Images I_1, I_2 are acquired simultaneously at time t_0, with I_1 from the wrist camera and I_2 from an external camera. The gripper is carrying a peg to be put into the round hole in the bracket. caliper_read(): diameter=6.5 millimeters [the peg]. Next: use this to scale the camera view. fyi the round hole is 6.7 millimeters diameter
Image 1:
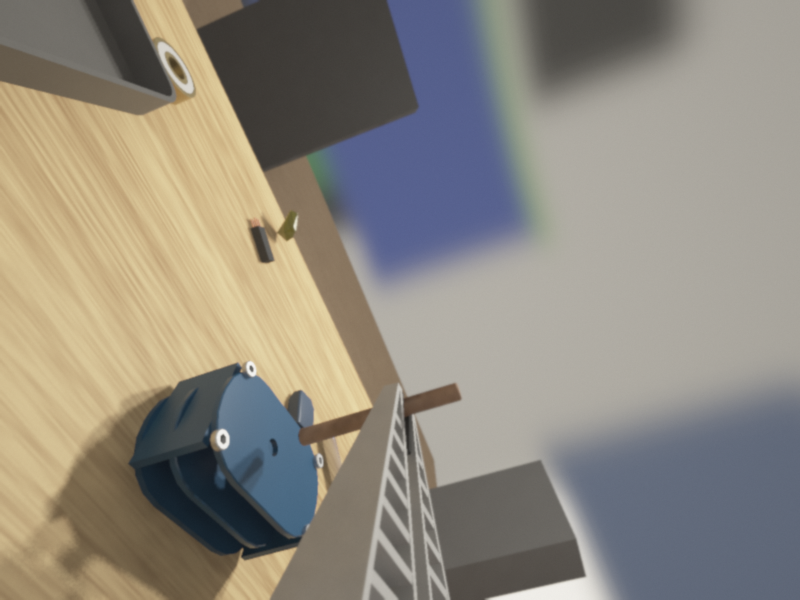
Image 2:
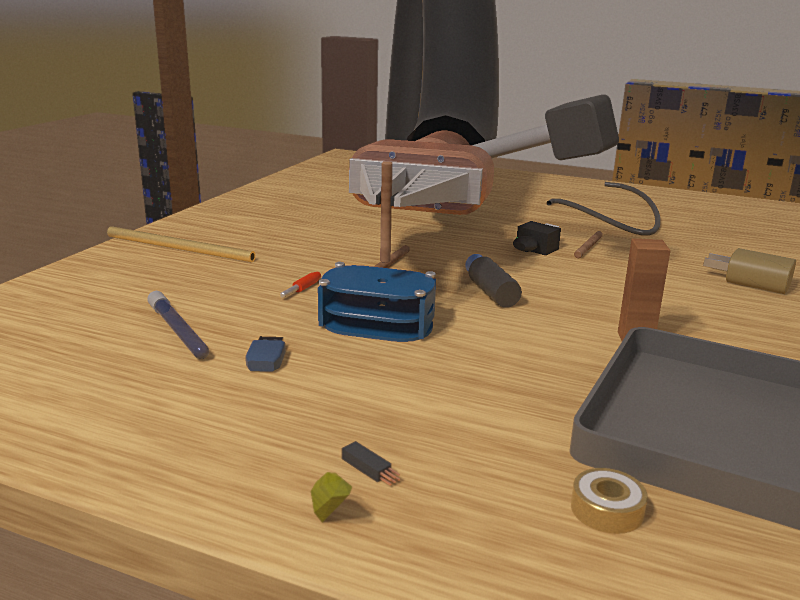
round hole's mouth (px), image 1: (273, 447)
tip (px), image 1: (301, 437)
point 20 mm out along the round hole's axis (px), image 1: (321, 433)
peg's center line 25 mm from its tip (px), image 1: (364, 419)
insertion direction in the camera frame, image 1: [-0.94, 0.31, 0.12]
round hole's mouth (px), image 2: (382, 280)
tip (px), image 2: (385, 261)
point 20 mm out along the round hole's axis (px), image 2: (383, 249)
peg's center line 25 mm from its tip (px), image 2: (386, 222)
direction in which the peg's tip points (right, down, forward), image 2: [-0.03, 0.92, 0.39]
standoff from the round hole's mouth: 13 mm
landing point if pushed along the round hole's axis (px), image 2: (384, 280)
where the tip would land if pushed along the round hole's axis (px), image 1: (271, 446)
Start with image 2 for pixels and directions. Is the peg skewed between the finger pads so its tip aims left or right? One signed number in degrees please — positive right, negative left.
0
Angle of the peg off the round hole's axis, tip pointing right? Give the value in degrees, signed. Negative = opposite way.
0
